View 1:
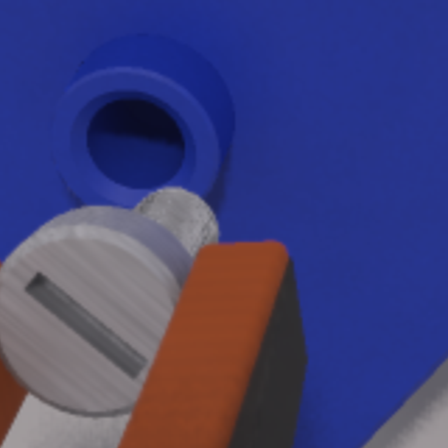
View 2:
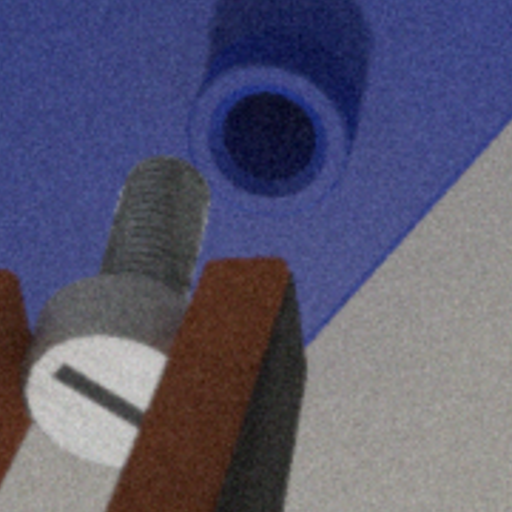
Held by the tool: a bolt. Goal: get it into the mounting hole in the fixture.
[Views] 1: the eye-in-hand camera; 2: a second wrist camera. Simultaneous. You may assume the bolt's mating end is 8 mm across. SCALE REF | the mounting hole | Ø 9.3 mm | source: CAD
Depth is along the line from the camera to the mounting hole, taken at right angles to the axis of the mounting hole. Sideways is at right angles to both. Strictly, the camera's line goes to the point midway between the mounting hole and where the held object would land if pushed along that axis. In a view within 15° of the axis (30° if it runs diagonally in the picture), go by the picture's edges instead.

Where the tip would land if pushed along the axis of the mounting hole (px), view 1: (206, 163)
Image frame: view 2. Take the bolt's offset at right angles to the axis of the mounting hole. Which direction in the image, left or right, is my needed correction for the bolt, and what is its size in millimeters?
Right, 6.6 mm
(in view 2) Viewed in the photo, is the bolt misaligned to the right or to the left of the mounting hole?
Left
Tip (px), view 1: (176, 230)
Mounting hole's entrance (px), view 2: (267, 141)
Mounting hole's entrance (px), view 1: (133, 149)
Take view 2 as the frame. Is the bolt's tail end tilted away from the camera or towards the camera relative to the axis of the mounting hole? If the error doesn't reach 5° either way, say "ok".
Away
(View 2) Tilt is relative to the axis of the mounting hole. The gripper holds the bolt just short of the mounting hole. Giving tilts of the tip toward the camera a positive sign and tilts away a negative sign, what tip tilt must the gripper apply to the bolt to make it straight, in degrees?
-9°
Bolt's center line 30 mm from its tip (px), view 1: (88, 324)
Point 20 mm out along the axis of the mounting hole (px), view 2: (234, 224)
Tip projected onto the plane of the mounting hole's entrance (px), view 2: (198, 128)
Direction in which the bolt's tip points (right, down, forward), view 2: [-0.01, -0.68, 0.73]
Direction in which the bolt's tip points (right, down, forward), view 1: [0.02, -0.36, 0.93]
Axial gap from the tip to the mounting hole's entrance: 15.3 mm
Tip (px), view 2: (168, 189)
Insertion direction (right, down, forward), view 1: [0.00, -0.53, 0.85]
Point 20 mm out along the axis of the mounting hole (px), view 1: (86, 238)
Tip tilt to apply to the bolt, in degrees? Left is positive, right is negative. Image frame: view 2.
-6°
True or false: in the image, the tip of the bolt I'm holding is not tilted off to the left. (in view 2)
False
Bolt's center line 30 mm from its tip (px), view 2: (114, 400)
